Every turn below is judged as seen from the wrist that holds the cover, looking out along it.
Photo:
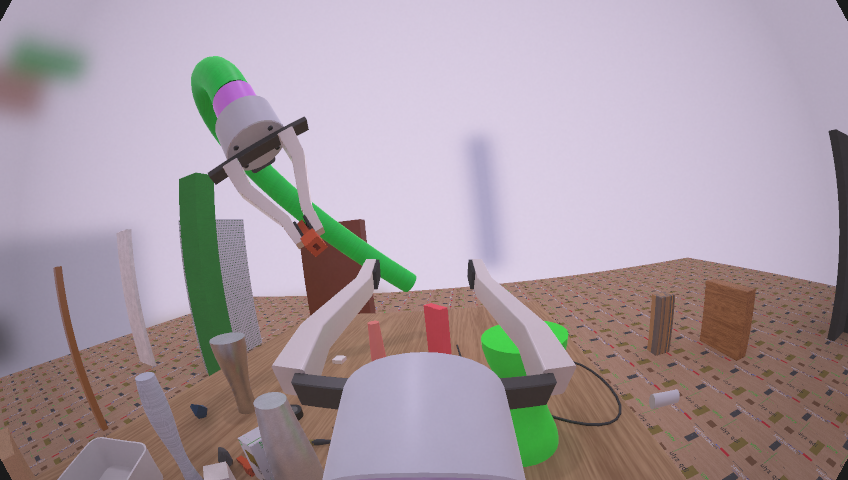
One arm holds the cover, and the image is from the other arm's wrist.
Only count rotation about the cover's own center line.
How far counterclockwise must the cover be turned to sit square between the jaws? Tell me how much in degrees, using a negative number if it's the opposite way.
10.1
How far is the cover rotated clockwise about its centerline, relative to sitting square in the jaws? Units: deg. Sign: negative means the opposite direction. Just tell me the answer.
10.1
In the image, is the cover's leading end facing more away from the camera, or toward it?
Toward
